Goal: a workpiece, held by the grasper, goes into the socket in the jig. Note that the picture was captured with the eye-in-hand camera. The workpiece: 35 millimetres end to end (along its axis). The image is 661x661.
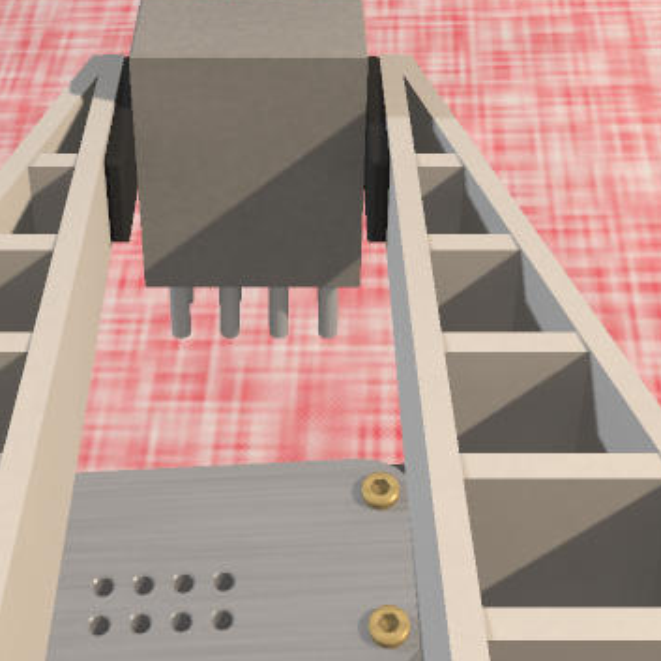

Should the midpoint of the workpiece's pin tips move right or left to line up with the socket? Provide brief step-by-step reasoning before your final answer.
Leading end at (255, 315), socket at (162, 602)
Gap along the axis ≈ 45.7 mm
Pushed straight in, it lands at (288, 548)
Its miss has a component of 135.0 px right
Scale that way ≈ 8.01 px/mm
Offset = 135.0 / 8.01 = 16.9 mm
=> Left
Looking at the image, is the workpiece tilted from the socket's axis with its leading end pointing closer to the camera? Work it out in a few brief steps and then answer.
Leading end at (255, 315)
30 mm back along its center line: (250, 74)
If it were straight, that would be at (224, 103)
The difference has a component of 27.2 px farther from the camera
At about 7.0 px/mm, that's 27.2 / 7.0 = 3.9 mm
Its top leans asin(3.9 / 30) = 7° that way, so its leading end points closer to the camera
=> Yes
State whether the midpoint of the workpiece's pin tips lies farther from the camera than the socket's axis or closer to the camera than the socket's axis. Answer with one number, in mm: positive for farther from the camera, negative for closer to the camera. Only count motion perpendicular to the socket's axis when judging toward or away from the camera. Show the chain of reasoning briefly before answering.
Leading end at (255, 315), socket at (162, 602)
Gap along the axis ≈ 45.7 mm
Pushed straight in, it lands at (288, 548)
Its miss has a component of 22.1 px farther from the camera
Scale that way ≈ 7.24 px/mm
Offset = 22.1 / 7.24 = 3.1 mm
=> +3.1
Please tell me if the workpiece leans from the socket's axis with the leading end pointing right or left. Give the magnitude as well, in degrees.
6° left
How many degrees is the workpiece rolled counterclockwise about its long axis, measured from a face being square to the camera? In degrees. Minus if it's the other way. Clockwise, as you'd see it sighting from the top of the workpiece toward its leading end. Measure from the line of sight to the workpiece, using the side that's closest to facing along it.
-2
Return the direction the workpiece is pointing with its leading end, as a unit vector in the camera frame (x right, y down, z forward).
[0.00, 0.85, 0.52]
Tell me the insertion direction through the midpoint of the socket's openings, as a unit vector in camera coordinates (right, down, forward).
[0.08, 0.76, 0.64]
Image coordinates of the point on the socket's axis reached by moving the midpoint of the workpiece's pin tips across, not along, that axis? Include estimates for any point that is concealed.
(101, 373)
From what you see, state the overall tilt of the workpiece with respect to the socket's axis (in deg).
10
